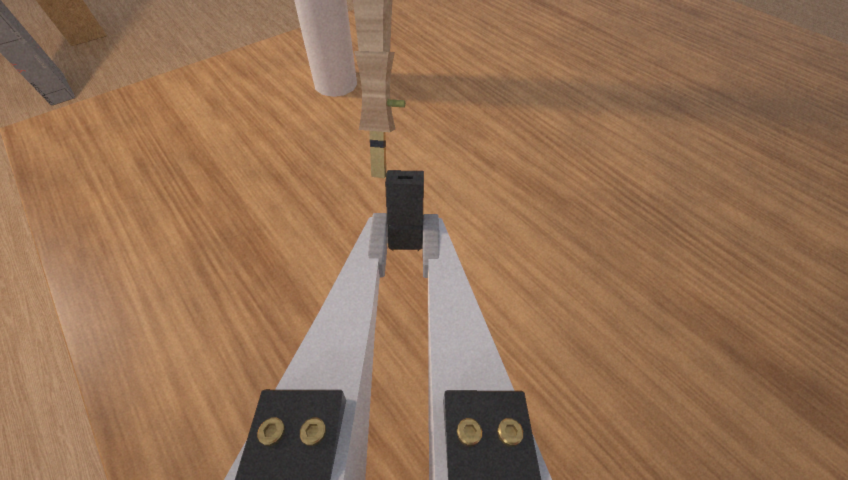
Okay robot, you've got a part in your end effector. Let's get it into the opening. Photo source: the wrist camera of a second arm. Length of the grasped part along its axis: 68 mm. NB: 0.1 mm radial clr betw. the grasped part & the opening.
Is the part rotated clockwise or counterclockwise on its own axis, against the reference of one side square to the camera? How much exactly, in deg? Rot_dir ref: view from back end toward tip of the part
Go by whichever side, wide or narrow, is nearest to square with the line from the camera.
Unclear from this view: probably between 45° clockwise and 12° clockwise. I'd look again from closer, or from another side.
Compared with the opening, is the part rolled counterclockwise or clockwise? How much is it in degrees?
Hard to tell from this view: somewhere between 34° clockwise and 0°. I'd look again from closer, or from another side.
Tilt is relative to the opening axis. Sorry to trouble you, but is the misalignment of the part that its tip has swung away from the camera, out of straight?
No
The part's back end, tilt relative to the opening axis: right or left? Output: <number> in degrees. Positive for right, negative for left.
1
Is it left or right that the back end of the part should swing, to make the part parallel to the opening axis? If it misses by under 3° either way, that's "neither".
neither
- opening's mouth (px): (405, 177)
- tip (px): (378, 176)
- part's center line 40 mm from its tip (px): (374, 44)
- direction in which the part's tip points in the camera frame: [-0.03, 0.88, 0.47]
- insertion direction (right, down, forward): [-0.02, 0.80, 0.60]
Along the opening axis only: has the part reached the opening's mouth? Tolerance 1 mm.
yes
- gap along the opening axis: 0.4 mm
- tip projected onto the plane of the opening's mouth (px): (379, 177)
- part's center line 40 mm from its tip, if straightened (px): (371, 46)
